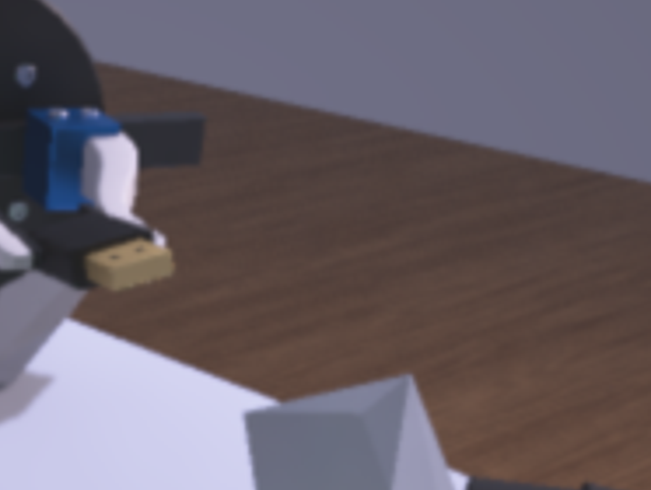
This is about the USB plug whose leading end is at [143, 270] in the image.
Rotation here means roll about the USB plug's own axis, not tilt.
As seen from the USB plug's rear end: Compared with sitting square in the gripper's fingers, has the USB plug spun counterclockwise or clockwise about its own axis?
clockwise

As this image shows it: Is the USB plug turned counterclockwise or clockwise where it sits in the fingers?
counterclockwise
